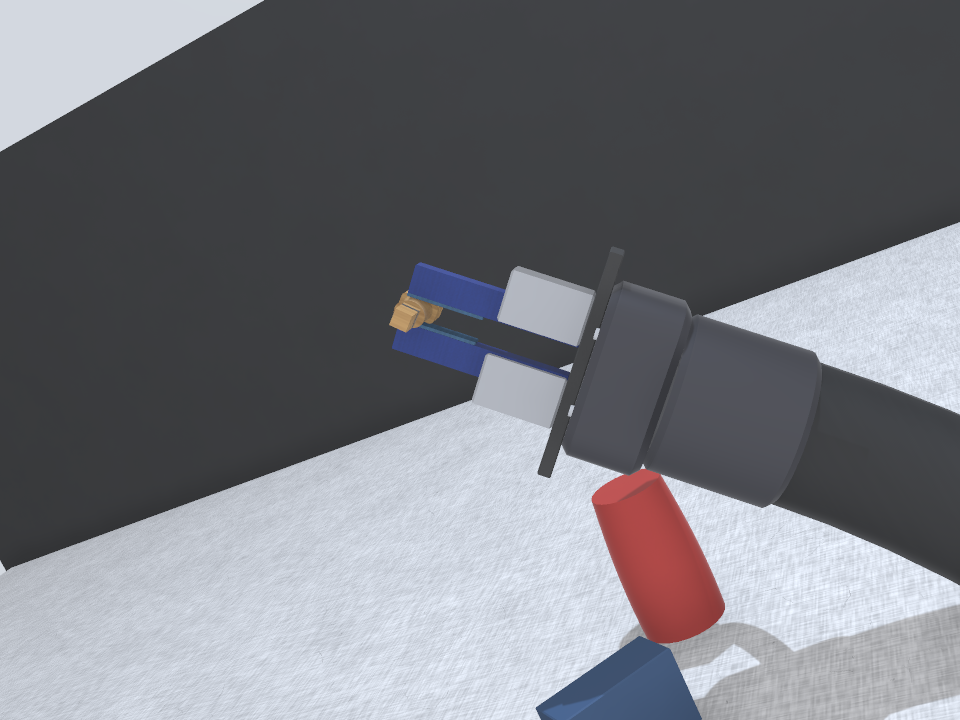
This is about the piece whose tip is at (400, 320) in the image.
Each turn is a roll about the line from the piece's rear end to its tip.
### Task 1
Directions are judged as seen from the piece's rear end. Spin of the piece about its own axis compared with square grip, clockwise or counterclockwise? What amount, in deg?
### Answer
counterclockwise, 6.2°
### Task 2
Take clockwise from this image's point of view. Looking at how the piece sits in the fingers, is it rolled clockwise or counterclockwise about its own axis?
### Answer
clockwise
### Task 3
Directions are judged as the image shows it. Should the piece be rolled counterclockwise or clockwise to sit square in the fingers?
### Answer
counterclockwise
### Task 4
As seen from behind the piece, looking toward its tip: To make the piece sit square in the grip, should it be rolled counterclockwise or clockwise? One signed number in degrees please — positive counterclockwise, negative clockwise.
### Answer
-6.2
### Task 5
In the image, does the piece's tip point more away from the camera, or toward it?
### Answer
toward
